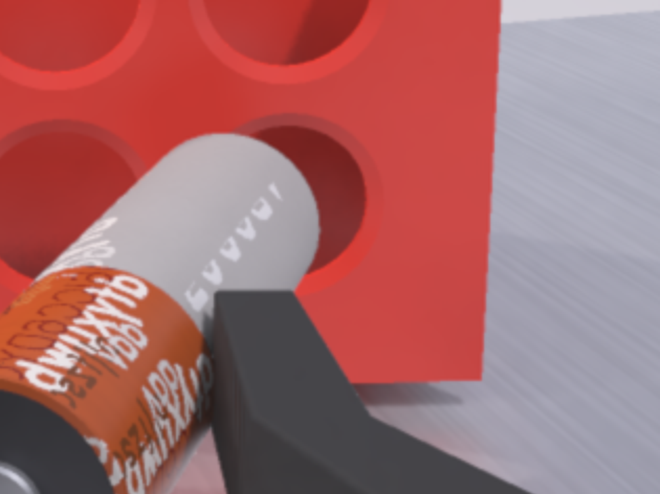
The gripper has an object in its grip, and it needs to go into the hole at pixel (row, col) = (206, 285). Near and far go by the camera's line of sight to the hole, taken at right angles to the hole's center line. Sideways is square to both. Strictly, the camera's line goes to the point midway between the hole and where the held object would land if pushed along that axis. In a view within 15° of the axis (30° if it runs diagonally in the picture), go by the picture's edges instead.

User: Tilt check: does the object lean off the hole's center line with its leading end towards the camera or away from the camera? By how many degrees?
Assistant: 9.0° away
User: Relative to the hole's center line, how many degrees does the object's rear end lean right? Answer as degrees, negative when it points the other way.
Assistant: -19.3
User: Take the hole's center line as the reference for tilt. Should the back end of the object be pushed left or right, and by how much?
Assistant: Right, 19.3°
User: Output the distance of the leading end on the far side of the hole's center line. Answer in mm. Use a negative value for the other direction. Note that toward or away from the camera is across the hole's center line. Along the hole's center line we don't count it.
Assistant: -9.0
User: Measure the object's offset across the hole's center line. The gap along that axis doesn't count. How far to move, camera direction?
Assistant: 9.0 mm away from the camera.
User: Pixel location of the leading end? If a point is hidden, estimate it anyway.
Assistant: (229, 219)
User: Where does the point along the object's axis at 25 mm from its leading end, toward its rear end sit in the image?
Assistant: (168, 295)
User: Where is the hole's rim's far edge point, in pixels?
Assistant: (314, 277)
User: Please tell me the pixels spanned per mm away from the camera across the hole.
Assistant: 7.3
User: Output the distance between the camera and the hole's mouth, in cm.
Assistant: 20.9 cm
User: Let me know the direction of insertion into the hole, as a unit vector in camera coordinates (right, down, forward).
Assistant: [0.01, -0.27, 0.96]
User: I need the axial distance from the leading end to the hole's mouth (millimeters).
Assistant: 20.4
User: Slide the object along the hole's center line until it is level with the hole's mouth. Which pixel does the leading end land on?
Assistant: (210, 165)
